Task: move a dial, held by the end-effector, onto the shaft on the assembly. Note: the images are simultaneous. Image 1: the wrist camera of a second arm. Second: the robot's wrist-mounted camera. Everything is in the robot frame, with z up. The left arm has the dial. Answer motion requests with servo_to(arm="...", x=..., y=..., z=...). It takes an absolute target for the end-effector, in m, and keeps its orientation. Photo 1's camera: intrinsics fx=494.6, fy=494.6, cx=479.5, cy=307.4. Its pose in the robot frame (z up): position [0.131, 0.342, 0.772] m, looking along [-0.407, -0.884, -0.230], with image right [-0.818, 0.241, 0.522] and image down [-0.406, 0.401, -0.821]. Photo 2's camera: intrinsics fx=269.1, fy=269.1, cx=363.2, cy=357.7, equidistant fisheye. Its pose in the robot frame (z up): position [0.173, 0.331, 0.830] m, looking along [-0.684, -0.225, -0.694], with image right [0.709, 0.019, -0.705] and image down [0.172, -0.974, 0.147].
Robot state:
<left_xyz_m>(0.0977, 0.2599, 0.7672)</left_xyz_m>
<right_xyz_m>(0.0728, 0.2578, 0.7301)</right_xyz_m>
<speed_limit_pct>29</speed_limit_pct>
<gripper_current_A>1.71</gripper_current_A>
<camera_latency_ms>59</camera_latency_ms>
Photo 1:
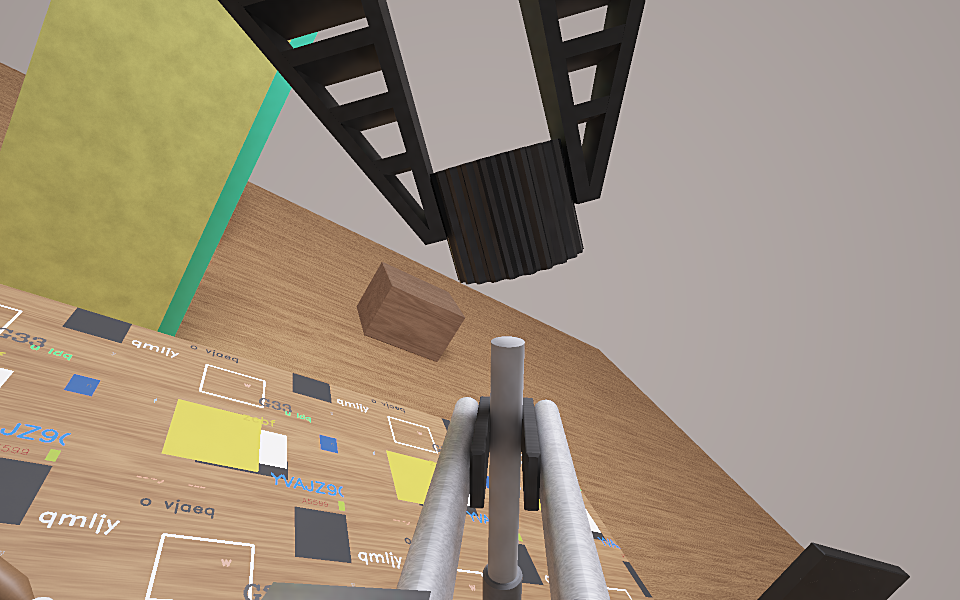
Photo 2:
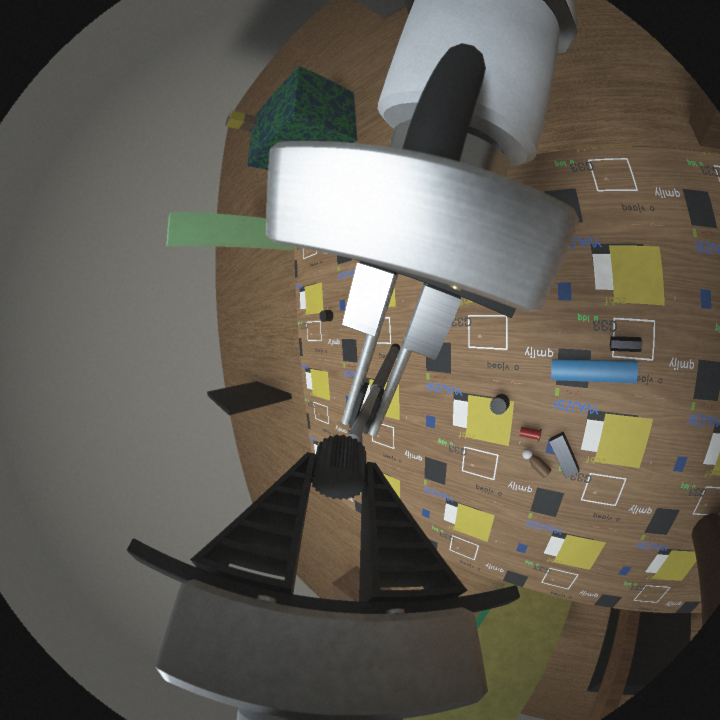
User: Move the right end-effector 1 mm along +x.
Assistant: servo_to(arm="right", x=0.0738, y=0.2578, z=0.7301)
